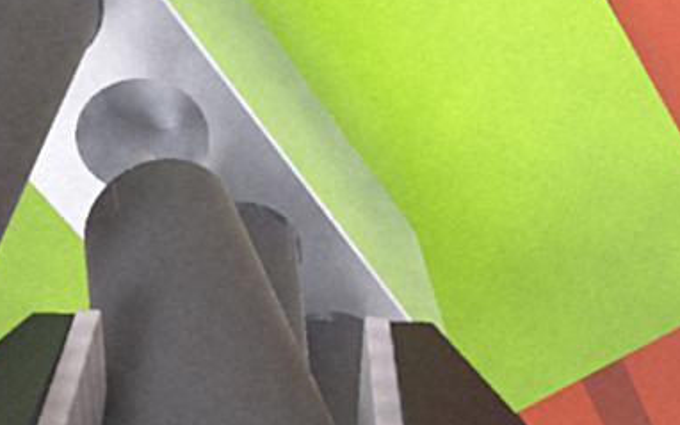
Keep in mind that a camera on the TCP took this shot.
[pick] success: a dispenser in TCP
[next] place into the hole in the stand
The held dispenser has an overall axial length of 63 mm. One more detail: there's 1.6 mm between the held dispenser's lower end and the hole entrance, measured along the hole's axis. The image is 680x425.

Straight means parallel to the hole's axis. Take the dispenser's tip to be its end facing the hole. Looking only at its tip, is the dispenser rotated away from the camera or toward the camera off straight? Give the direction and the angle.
Away from the camera, 9°
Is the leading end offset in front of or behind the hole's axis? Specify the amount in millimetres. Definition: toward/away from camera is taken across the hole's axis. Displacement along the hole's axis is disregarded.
1.8 mm behind
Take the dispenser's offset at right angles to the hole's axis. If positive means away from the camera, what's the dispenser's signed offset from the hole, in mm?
+1.8 mm
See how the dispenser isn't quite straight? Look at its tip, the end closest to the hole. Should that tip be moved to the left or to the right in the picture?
Right
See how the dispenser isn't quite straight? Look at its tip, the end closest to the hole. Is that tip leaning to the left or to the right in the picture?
Left
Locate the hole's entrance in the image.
(142, 137)
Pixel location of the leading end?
(141, 156)
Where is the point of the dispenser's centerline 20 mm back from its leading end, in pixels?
(162, 234)
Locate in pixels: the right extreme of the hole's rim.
(207, 150)
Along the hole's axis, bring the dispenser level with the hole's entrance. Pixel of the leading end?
(143, 149)
